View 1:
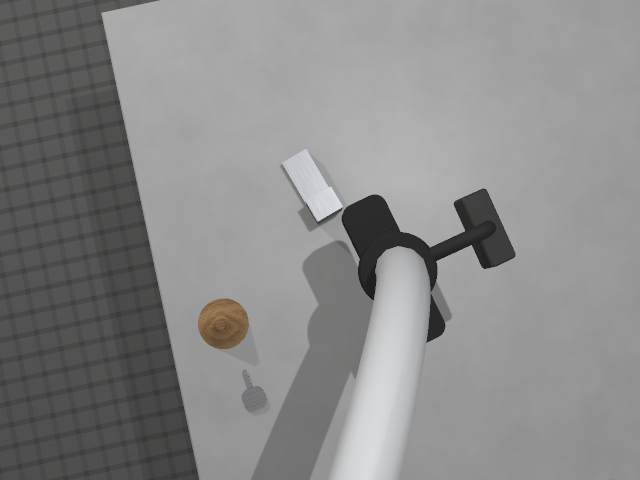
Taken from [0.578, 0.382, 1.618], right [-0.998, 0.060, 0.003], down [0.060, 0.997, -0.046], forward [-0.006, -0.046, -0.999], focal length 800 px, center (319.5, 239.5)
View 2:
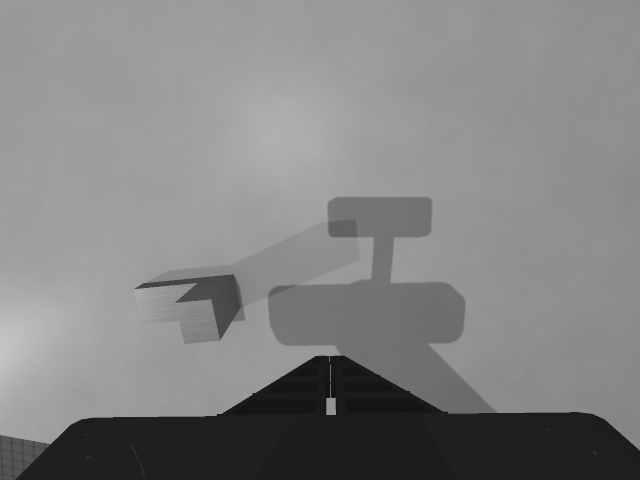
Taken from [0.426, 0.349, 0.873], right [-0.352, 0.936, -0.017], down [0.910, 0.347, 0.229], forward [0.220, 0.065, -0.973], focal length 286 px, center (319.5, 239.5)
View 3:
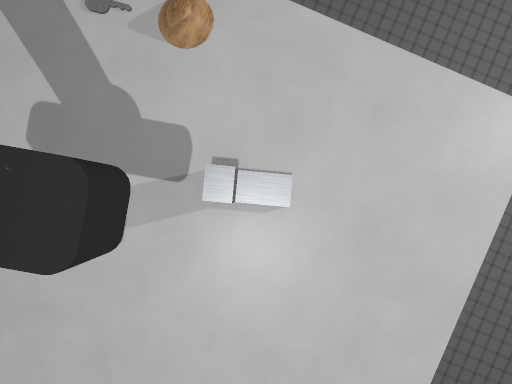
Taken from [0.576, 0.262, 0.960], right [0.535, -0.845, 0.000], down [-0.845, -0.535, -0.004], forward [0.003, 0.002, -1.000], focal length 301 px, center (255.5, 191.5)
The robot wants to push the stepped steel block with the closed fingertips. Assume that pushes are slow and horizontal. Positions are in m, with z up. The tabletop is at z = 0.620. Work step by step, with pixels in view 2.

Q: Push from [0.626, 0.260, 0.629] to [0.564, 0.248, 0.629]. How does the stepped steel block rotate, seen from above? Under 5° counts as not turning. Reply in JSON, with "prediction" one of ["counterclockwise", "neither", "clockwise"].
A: Center of mass: [197, 303]
Path: [164, 338] to [167, 278]
Looking along the push, its line passes 0.033 m left of the center of mass.
Pushing on the left turns it clockwise.
Answer: {"prediction": "clockwise"}
